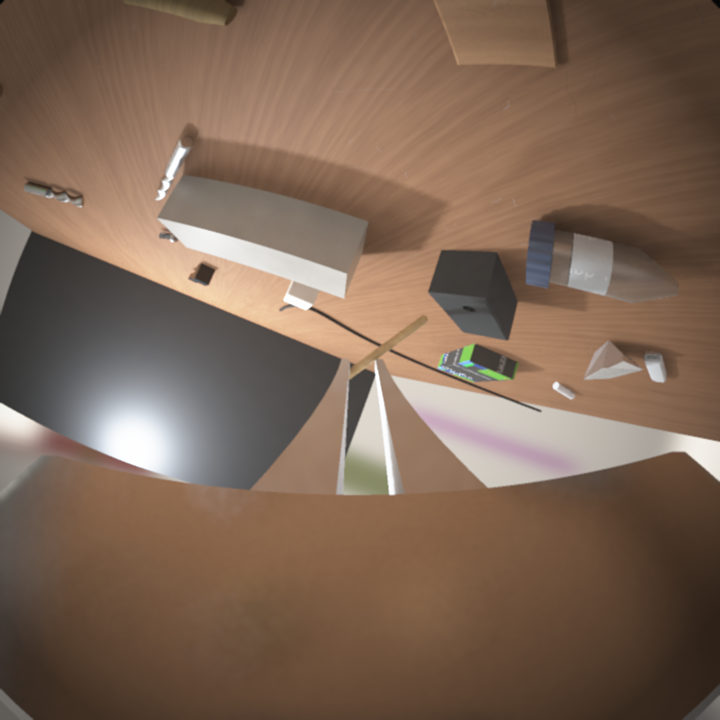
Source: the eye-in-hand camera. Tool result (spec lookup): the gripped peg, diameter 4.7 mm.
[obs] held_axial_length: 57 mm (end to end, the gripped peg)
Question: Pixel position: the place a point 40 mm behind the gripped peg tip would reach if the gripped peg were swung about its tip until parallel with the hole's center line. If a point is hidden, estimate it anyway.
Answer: (402, 389)
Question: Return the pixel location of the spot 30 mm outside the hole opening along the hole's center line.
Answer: (450, 371)
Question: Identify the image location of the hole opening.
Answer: (469, 308)
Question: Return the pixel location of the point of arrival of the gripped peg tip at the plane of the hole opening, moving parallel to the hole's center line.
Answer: (428, 313)
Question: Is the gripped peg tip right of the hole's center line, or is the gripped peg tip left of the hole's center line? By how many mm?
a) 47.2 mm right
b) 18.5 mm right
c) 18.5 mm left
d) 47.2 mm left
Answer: c
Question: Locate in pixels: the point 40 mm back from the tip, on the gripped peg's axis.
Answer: (365, 362)
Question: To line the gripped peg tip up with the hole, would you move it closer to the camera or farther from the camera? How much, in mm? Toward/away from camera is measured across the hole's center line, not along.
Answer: closer, 24.6 mm
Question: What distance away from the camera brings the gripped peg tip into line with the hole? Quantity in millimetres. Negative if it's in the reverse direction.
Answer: -24.6
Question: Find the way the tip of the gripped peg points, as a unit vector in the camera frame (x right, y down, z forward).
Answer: [0.81, -0.59, -0.05]
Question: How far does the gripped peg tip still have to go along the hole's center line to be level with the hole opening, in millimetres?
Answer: 2.4 mm
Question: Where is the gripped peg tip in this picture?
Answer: (426, 317)
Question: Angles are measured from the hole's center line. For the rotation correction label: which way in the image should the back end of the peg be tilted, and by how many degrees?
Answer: Right, 34°
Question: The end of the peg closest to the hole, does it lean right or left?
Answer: It leans right.
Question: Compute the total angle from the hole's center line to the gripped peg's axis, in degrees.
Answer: 34°
